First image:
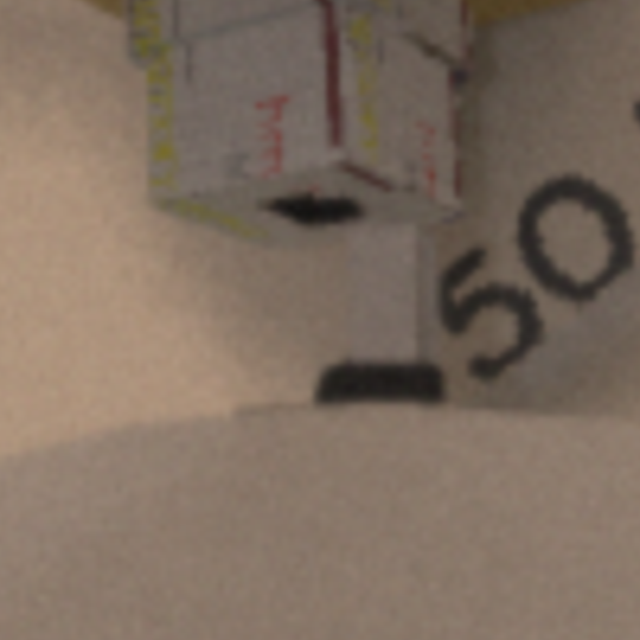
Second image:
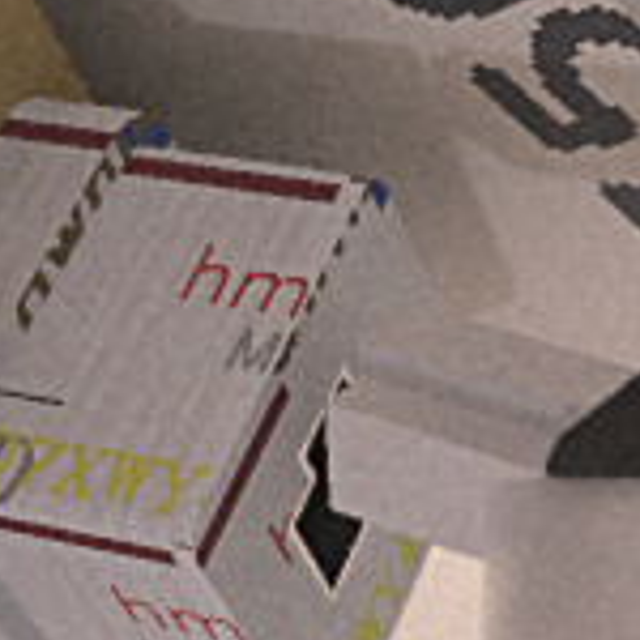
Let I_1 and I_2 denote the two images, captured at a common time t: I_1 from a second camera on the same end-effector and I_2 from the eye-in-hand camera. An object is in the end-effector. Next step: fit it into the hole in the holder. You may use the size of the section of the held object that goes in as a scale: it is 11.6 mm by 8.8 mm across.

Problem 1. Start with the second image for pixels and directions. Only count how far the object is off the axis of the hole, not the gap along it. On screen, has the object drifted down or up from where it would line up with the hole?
Up
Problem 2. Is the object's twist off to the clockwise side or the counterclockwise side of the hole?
clockwise
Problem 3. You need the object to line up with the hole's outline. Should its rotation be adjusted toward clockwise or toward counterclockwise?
It should be adjusted toward counterclockwise.
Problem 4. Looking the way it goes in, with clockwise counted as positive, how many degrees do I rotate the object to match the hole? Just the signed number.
-28.0
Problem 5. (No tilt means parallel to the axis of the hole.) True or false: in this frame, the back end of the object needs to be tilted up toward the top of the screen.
True
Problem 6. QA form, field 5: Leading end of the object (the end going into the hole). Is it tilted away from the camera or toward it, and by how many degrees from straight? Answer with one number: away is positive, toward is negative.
6.2°
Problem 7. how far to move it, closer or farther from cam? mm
farther, 7.6 mm
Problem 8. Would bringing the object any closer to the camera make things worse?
Yes
